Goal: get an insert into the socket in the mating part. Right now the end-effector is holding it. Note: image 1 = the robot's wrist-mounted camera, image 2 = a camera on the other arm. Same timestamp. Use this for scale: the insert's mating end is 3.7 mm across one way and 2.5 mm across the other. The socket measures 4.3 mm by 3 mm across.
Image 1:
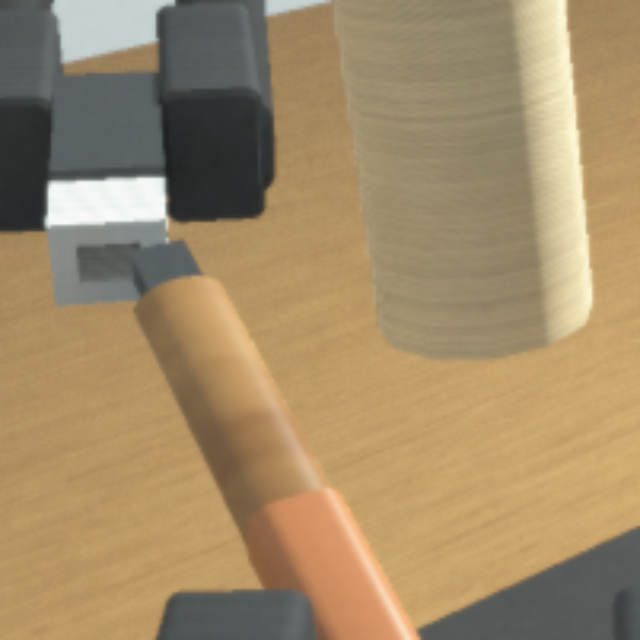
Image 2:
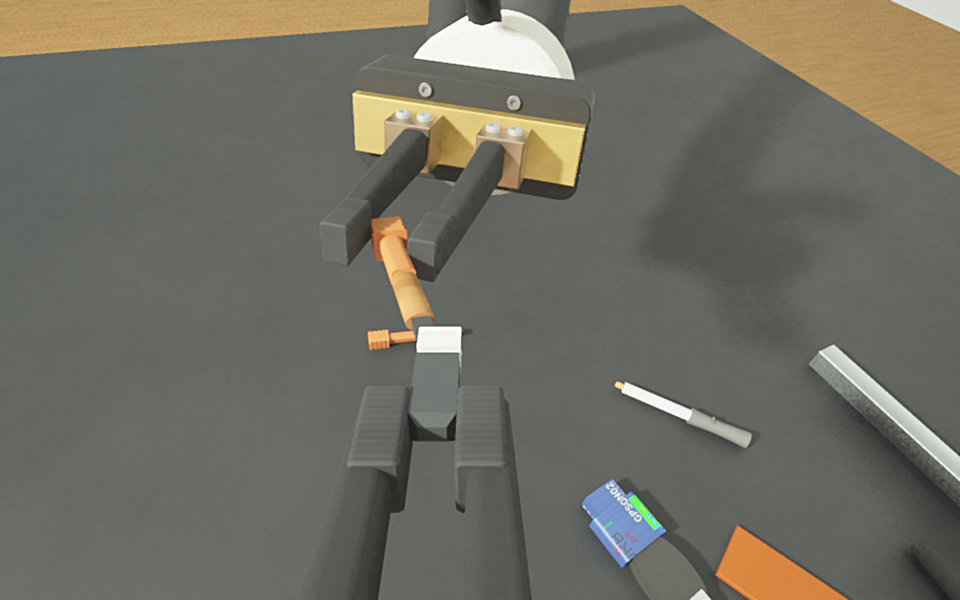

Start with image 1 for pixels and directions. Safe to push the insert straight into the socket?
Not yet. Tilt the insert's back end 16° left and 6° closer to the camera, pivoting on its tip. Shift the insert 3 mm left and 1 mm farther from the camera. Then guide it straight in.
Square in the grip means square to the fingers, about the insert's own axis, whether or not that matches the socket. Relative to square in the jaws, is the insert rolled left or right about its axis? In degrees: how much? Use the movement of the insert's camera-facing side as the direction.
Right, 8°
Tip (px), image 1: [157, 258]
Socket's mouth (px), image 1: [110, 262]
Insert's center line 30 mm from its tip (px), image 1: [318, 573]
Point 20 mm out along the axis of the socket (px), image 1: [110, 444]
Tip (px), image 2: [424, 333]
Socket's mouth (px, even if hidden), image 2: [440, 340]
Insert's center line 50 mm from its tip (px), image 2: [390, 243]
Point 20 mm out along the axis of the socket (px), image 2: [446, 285]
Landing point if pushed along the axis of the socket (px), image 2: [424, 336]
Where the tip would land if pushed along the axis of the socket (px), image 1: [156, 248]
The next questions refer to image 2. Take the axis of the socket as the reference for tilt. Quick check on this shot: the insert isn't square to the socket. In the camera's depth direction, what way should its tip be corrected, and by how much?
Away from the camera, 9°
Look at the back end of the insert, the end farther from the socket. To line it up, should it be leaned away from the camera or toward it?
Toward it
